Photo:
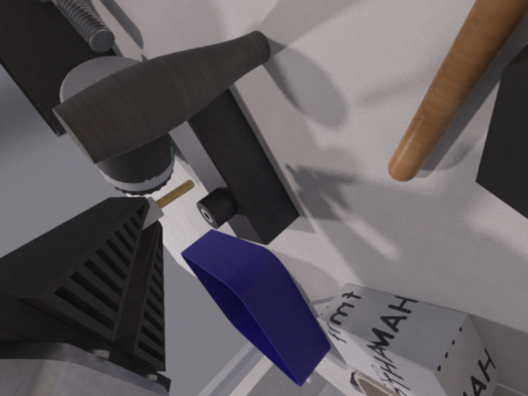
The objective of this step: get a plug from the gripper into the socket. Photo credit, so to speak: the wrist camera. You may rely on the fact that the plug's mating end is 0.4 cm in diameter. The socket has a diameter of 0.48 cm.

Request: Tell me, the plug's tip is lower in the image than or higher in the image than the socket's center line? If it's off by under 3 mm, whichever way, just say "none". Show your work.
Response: Tip at (192, 182), socket at (206, 215)
Gap along the axis ≈ 1.3 mm
Pushed straight in, it lands at (194, 181)
Its miss has a component of 35.1 px up in the image
Scale that way ≈ 2.11 px/mm
Offset = 35.1 / 2.11 = 16.6 mm
=> higher
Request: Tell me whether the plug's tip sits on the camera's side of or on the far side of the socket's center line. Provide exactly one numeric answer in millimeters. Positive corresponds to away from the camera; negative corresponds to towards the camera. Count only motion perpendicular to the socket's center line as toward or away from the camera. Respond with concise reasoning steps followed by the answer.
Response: Tip at (192, 182), socket at (206, 215)
Gap along the axis ≈ 1.3 mm
Pushed straight in, it lands at (194, 181)
Its miss has a component of 11.2 px towards the camera
Scale that way ≈ 0.56 px/mm
Offset = 11.2 / 0.56 = 20.0 mm
=> -20.0
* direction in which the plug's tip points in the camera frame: [0.71, -0.56, 0.42]
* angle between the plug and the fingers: 45 deg
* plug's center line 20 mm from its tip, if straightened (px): (153, 209)
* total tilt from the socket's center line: 1 deg
